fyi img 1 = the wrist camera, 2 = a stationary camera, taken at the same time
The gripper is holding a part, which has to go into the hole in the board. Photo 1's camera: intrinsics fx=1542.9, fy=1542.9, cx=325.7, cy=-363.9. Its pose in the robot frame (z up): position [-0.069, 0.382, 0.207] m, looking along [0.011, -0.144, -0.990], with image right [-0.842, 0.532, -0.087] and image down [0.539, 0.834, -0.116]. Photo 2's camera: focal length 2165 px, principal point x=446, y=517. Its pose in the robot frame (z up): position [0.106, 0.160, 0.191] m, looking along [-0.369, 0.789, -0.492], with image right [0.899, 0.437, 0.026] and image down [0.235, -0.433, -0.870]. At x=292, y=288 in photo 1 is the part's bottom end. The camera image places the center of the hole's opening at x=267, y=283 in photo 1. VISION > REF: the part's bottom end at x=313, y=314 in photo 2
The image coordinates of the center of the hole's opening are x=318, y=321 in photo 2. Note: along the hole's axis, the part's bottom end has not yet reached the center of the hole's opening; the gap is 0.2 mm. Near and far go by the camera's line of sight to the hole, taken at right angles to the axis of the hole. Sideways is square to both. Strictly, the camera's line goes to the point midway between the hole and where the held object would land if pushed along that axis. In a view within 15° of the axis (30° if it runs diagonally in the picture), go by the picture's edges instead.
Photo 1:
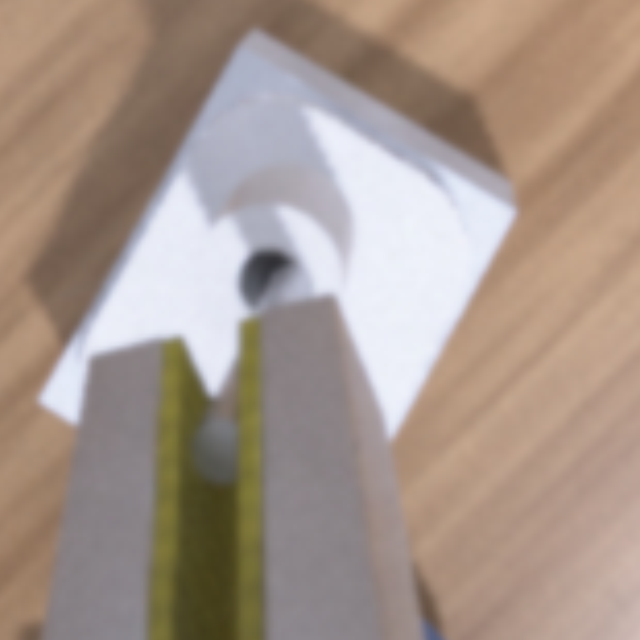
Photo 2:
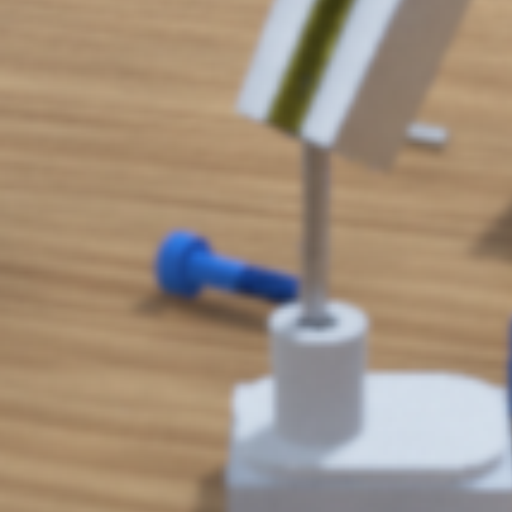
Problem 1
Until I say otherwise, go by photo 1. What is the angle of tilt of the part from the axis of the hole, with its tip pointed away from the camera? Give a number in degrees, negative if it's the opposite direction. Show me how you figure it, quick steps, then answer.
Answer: Tip at x=292, y=288
30 mm back along its center line: x=234, y=420
If it were straight, that would be at x=246, y=417
The difference has a component of 6.9 px away from the camera
At about 14.67 px/mm, that's 6.9 / 14.67 = 0.5 mm
Its tail end leans asin(0.5 / 30) = 1° that way, so its tip points toward the camera
Answer: -1
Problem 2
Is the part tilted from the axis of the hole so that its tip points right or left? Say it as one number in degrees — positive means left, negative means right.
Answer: -1
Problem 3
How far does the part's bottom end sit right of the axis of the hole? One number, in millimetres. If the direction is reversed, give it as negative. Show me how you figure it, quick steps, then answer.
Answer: Tip at x=292, y=288, hole at x=267, y=283
Gap along the axis ≈ 0.2 mm
Pushed straight in, it lands at x=292, y=288
Its miss has a component of 25.3 px right
Scale that way ≈ 11.22 px/mm
Offset = 25.3 / 11.22 = 2.3 mm
Answer: 2.3
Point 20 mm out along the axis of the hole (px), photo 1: x=235, y=360
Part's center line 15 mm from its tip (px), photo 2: x=315, y=218
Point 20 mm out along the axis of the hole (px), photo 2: x=318, y=190
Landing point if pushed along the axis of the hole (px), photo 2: x=313, y=315
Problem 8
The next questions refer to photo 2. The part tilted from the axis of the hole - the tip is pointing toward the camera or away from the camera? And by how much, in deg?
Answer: Away, 1 degree
